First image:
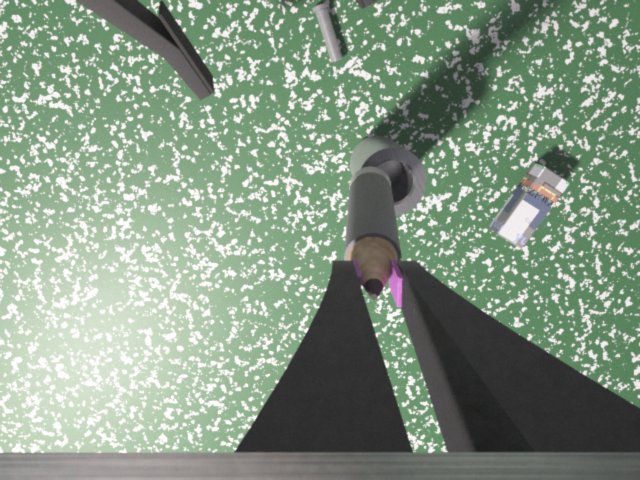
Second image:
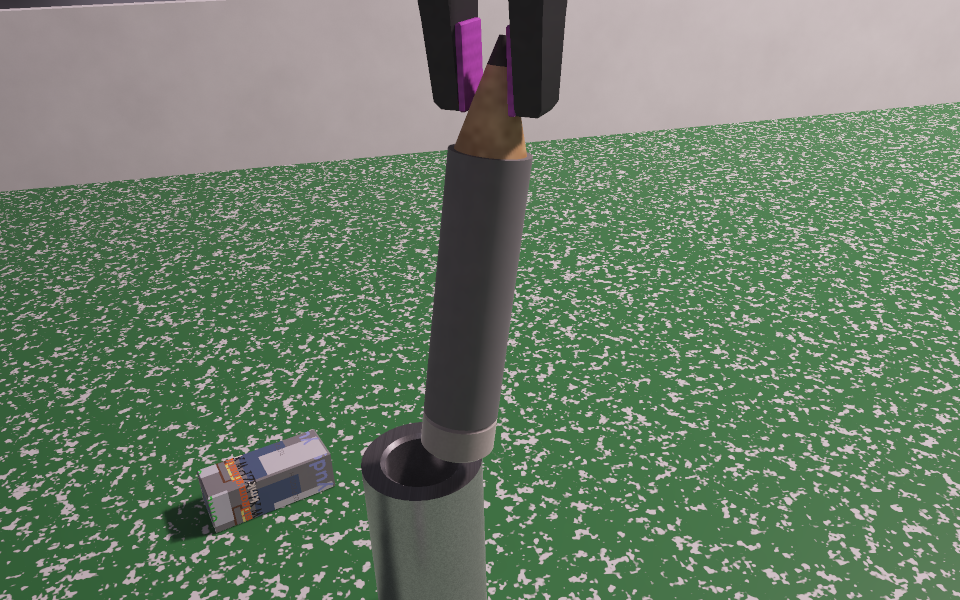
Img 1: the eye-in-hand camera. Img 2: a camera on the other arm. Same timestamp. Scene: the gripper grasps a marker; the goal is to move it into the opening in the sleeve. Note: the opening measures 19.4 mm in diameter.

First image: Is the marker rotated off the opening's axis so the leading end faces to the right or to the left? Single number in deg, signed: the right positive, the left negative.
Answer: 4
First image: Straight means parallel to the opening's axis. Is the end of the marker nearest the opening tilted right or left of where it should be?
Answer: right
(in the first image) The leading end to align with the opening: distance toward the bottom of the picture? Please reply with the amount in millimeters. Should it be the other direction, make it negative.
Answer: -0.2
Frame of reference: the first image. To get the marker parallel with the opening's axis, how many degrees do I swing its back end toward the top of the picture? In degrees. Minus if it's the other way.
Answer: 9
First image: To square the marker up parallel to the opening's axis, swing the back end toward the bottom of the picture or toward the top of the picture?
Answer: up
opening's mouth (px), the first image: (392, 182)
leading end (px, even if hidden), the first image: (370, 185)
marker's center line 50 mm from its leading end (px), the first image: (371, 230)
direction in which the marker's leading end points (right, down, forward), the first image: [0.07, -0.41, 0.91]
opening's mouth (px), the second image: (421, 458)
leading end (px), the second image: (457, 444)
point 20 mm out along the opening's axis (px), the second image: (416, 394)
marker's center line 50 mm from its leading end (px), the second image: (478, 253)
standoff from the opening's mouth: 8.2 mm
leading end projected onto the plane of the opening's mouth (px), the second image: (458, 469)
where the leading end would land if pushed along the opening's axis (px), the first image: (368, 182)
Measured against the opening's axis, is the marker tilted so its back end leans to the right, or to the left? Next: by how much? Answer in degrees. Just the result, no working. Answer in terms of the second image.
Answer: right, 8°
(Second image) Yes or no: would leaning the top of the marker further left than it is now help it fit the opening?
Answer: yes
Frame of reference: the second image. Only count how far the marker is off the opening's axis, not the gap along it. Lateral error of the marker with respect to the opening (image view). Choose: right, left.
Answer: Right
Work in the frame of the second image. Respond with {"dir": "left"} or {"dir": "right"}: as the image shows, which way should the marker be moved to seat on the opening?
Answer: {"dir": "left"}
